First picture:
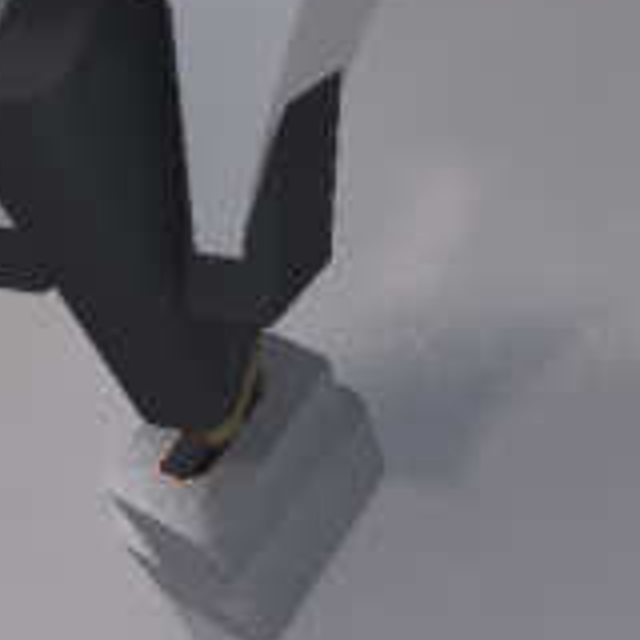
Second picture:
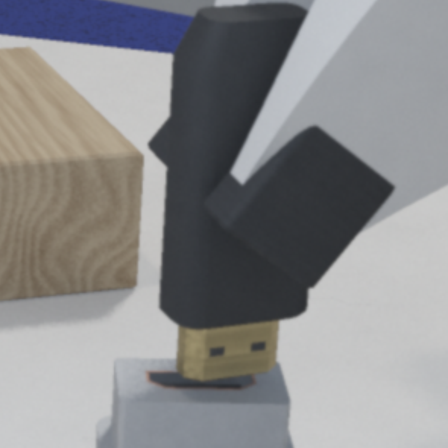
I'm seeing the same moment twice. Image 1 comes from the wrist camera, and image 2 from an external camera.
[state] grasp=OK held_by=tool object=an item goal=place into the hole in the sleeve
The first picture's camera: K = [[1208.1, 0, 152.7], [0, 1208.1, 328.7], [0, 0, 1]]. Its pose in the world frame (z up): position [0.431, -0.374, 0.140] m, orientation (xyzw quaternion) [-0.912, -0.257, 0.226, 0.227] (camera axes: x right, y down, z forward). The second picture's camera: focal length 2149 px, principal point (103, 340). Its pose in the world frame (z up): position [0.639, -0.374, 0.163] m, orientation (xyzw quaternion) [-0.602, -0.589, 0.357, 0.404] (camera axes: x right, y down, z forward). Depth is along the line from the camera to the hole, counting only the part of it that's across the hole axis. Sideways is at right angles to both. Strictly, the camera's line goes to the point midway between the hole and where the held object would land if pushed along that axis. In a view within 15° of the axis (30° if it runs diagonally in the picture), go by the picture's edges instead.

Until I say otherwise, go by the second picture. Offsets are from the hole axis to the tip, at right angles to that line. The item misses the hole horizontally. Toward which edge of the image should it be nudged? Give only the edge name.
left
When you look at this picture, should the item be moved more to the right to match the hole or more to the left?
left
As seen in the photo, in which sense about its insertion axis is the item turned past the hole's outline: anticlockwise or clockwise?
anticlockwise
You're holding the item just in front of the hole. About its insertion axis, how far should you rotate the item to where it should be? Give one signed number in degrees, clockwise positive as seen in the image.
+18.4°
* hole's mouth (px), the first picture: (215, 422)
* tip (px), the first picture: (231, 386)
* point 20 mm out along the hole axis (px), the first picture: (158, 316)
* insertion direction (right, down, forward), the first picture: [0.30, 0.53, 0.79]
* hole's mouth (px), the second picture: (201, 380)
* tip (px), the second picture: (228, 370)
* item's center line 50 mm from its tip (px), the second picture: (254, 16)
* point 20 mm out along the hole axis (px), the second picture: (211, 245)
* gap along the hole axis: 1.5 mm
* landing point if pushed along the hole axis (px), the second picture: (227, 380)
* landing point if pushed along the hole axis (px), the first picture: (235, 393)
